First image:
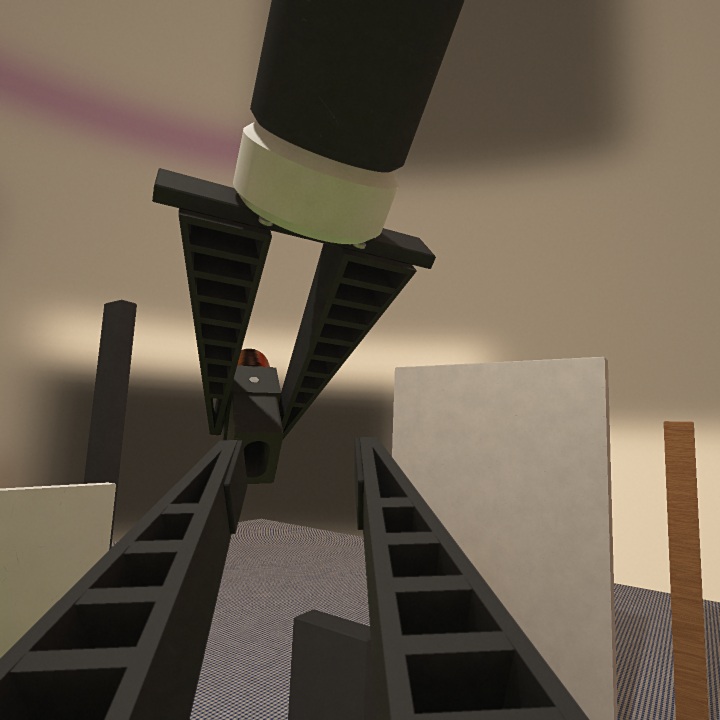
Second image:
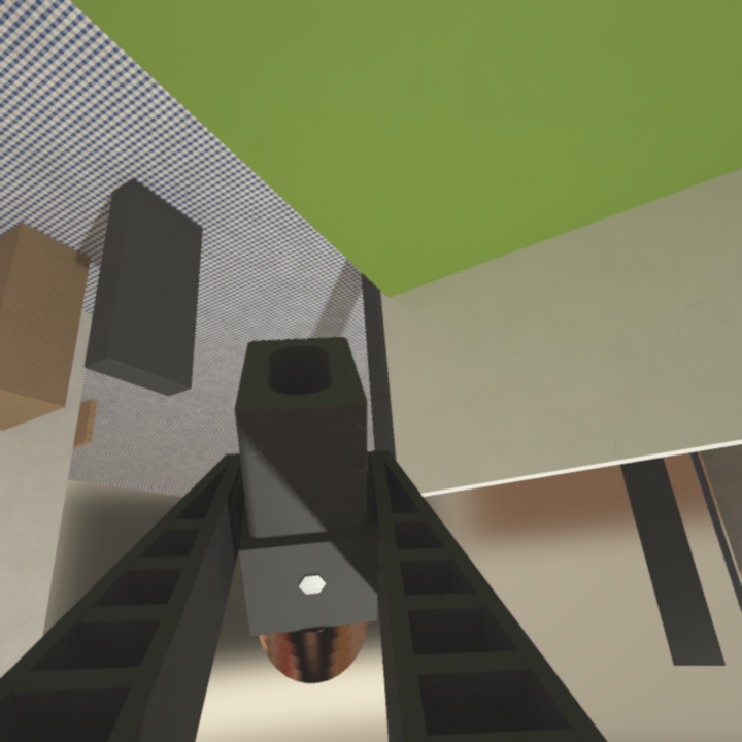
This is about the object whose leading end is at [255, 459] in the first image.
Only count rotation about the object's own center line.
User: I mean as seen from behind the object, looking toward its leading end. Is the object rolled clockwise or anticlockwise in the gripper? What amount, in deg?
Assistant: clockwise, 6 degrees

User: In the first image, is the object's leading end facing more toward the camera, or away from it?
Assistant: toward

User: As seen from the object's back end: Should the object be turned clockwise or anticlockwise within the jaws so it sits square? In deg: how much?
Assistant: anticlockwise, 6 degrees
